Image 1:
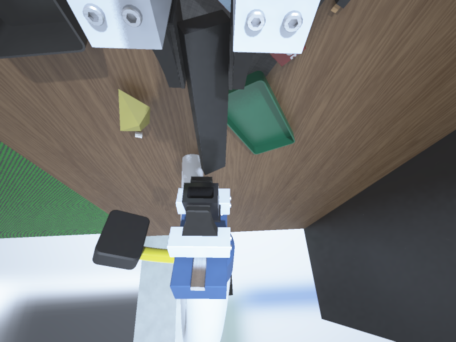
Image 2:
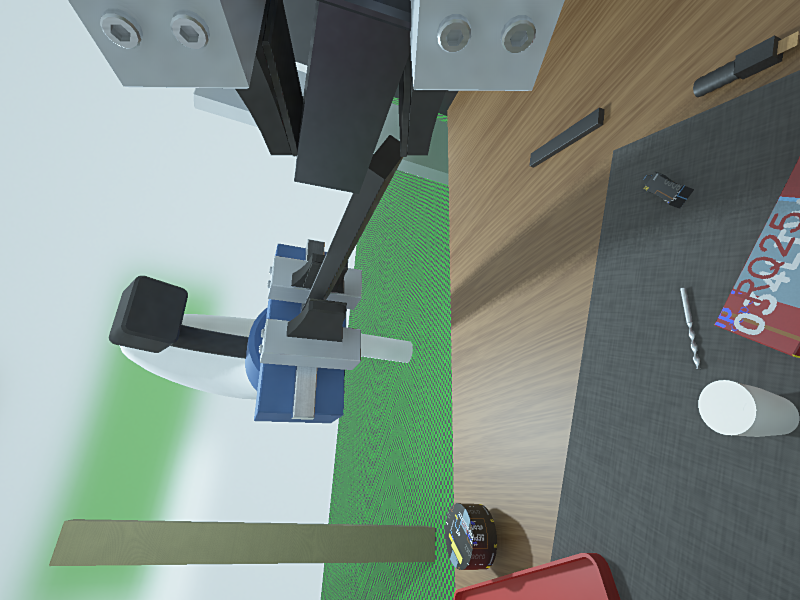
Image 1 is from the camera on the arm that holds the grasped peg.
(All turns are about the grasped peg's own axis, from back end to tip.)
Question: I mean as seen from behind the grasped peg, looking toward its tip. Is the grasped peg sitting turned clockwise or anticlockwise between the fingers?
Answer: anticlockwise
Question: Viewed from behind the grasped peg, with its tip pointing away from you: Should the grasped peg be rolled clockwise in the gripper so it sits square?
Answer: yes
